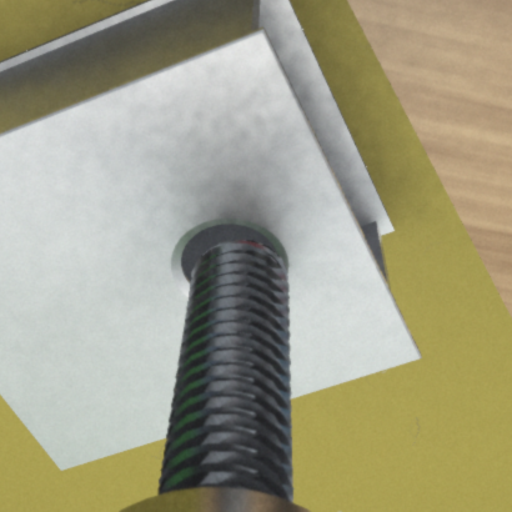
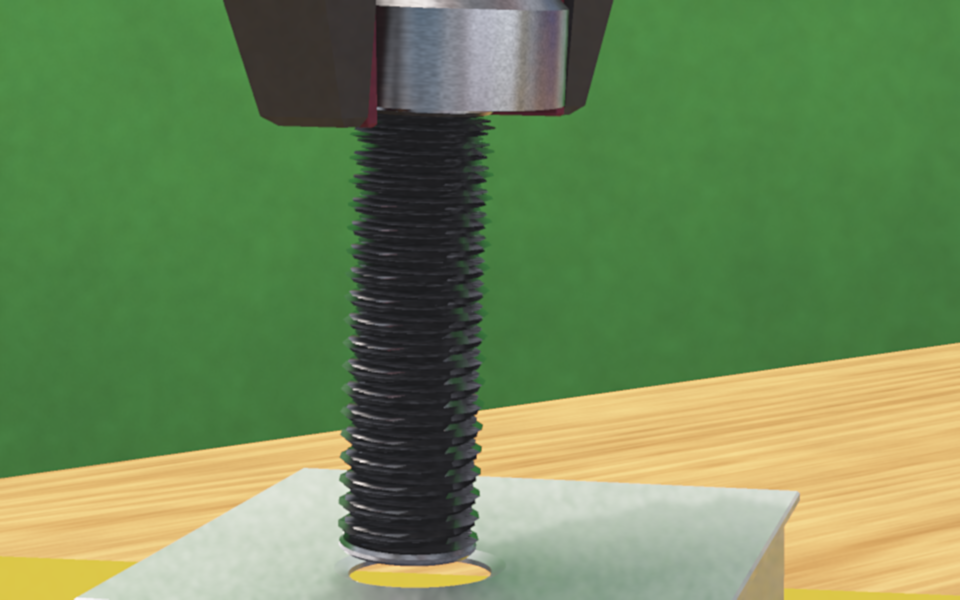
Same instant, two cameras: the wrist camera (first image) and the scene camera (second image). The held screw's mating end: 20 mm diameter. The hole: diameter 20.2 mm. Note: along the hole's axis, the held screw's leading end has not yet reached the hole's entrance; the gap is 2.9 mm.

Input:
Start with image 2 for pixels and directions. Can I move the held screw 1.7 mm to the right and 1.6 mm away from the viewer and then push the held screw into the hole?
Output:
Not yet. Tilt the held screw's rear end 3° to the left and 2° away from the viewer, pivoting on its leading end. Then make that move, and guide it straight in.
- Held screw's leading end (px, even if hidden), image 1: (240, 277)
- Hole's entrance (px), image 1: (229, 266)
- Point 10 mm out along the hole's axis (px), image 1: (227, 301)
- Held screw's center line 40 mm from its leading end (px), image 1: (229, 445)
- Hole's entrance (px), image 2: (419, 565)
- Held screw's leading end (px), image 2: (407, 548)
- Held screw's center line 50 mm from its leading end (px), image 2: (420, 192)
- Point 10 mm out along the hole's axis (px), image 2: (419, 496)
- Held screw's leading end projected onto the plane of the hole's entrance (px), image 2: (407, 568)
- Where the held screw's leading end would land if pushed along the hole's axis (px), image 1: (241, 267)
